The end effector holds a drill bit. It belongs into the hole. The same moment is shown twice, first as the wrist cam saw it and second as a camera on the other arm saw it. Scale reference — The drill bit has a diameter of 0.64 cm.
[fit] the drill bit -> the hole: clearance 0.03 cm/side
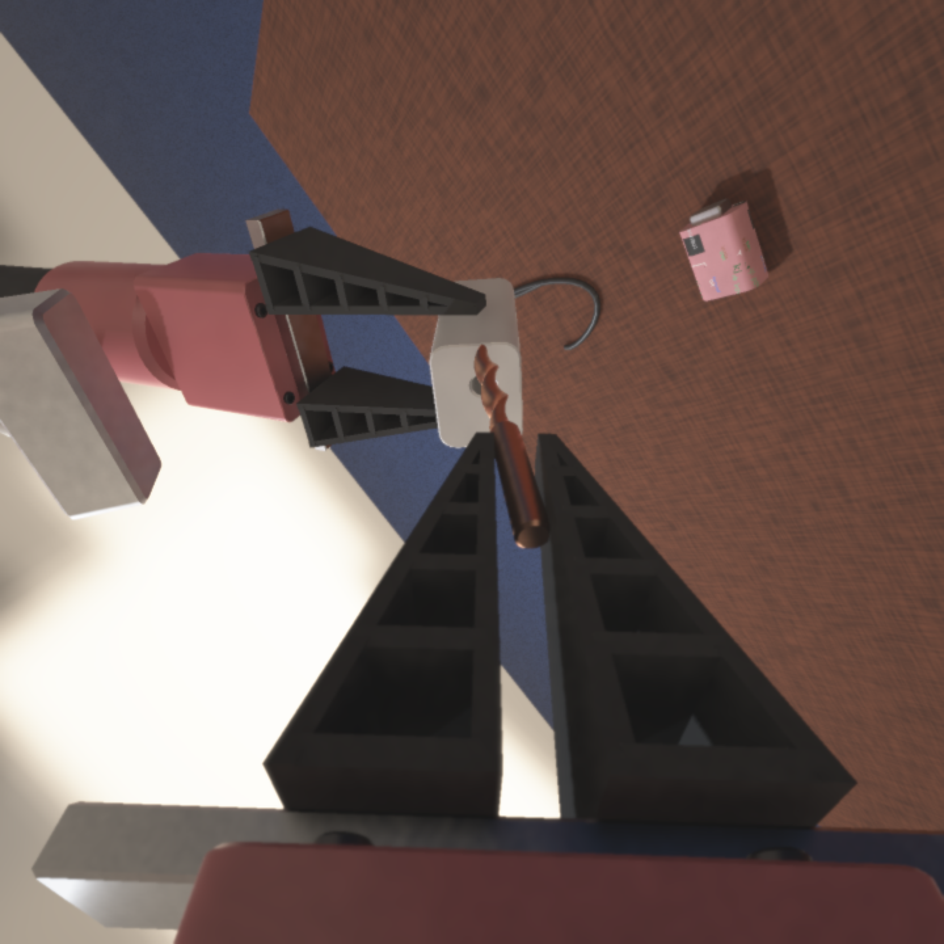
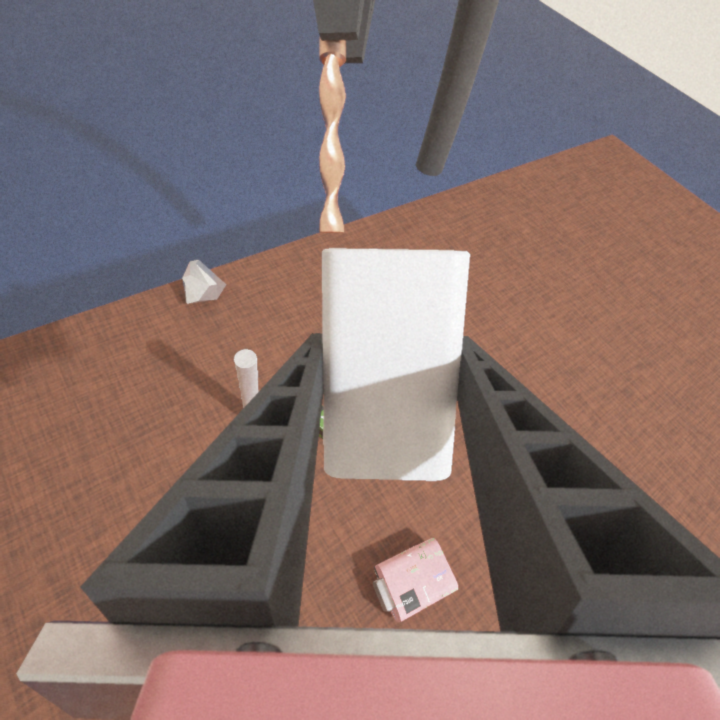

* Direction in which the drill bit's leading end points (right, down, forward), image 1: [-0.10, -0.59, 0.80]
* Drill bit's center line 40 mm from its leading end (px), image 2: (332, 58)
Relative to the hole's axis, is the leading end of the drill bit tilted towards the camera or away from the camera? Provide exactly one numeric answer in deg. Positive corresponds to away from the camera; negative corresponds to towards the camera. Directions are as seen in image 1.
1
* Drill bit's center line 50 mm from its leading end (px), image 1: (512, 461)
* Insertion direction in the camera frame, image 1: [0.03, -0.60, 0.80]
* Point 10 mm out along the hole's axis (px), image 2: (376, 207)
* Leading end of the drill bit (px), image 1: (483, 355)
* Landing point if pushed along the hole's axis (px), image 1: (483, 348)
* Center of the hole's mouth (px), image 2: (375, 249)
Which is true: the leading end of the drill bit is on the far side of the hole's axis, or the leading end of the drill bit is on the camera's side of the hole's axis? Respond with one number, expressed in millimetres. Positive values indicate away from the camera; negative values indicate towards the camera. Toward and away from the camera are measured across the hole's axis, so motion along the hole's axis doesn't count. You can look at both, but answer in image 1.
-11.3
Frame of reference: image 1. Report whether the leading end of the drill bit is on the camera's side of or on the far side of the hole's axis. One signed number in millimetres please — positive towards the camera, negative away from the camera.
11.3
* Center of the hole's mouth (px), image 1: (483, 385)
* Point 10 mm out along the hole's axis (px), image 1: (483, 403)
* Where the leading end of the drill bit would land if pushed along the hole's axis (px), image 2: (331, 248)
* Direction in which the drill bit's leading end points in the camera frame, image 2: [-0.02, 0.99, 0.15]
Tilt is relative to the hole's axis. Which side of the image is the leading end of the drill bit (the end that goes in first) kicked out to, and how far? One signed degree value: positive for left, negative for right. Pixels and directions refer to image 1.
7°
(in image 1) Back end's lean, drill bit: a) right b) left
a
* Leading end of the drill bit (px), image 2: (331, 232)
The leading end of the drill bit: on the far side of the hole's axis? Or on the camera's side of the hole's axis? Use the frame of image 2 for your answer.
Far side
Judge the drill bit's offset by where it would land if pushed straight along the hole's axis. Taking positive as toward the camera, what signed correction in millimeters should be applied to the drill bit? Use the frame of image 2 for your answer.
+1.0 mm
